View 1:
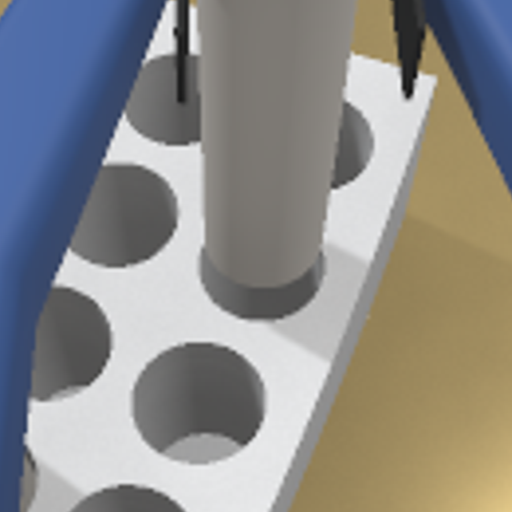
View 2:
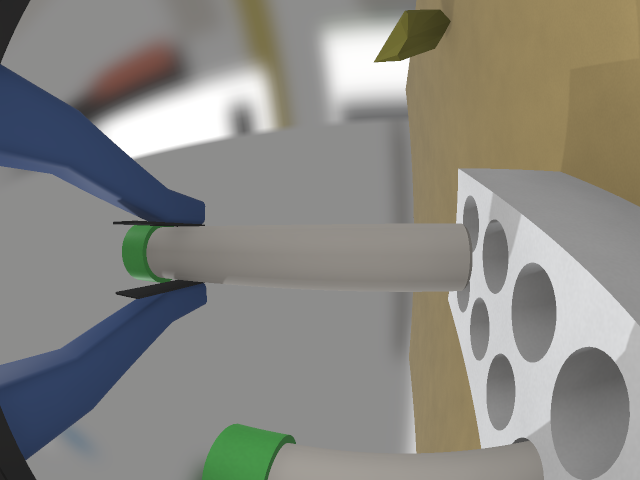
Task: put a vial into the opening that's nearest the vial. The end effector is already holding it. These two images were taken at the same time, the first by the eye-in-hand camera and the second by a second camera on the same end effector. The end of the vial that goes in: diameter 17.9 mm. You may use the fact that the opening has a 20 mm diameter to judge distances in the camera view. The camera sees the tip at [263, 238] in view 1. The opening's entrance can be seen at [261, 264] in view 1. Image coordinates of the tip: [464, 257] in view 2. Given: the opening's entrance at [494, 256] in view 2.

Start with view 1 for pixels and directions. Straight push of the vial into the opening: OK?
Yes. It's lined up and straight, so guide it straight in.
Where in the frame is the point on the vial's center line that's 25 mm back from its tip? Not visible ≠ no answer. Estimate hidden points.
[268, 153]
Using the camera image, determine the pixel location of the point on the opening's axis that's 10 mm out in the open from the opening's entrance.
[263, 236]
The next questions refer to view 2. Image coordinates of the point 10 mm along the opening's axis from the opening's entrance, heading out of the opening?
[460, 257]
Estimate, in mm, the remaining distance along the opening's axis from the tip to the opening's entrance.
8.8 mm
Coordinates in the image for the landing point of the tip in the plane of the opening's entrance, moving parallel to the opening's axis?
[493, 256]
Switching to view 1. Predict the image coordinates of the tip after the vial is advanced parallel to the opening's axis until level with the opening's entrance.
[262, 263]
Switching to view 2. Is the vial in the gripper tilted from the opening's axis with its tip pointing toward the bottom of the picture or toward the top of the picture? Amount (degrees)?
down, 1°
